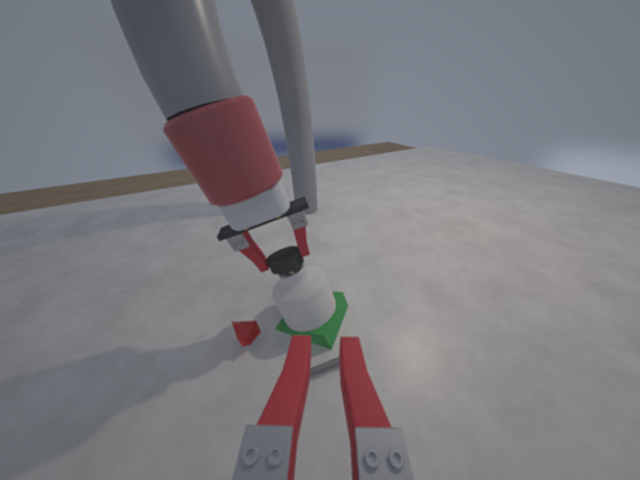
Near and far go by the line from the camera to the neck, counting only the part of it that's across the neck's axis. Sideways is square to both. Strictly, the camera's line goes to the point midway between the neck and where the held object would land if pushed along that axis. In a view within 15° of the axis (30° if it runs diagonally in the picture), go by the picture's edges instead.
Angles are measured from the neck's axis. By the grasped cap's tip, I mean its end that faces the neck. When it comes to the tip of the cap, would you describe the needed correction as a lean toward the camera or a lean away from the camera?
Away

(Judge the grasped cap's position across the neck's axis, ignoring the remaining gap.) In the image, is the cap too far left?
Yes
